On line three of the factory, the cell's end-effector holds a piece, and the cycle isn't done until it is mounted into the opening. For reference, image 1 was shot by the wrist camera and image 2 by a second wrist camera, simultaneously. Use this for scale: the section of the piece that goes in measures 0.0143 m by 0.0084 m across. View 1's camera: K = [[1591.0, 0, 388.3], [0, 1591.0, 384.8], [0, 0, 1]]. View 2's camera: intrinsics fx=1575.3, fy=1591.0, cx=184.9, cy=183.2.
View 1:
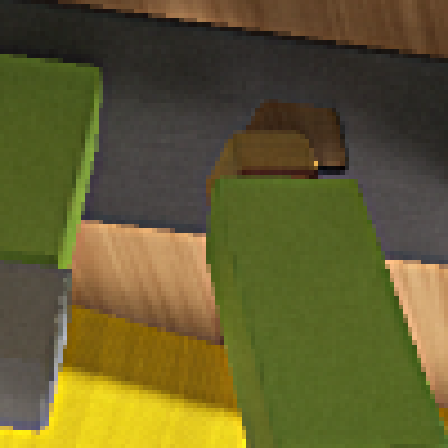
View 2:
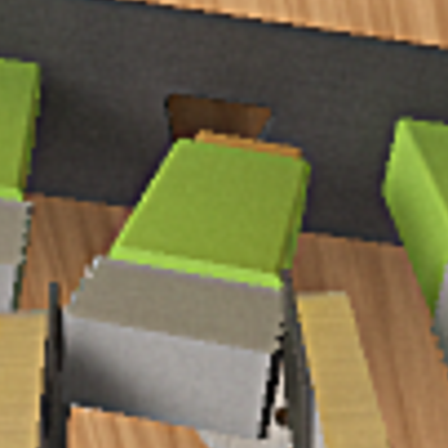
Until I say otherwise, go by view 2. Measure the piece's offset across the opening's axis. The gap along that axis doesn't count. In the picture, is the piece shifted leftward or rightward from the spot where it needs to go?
It's shifted rightward.
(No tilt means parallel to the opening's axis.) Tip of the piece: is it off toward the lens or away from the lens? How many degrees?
Away from the lens, 8°
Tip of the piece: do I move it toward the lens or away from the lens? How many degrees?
Toward the lens, 8°
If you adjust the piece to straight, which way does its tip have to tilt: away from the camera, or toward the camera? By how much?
Toward the camera, 8 degrees
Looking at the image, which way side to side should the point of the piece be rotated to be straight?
Left
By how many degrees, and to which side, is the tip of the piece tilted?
9° to the right
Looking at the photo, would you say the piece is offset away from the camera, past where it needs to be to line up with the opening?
Yes
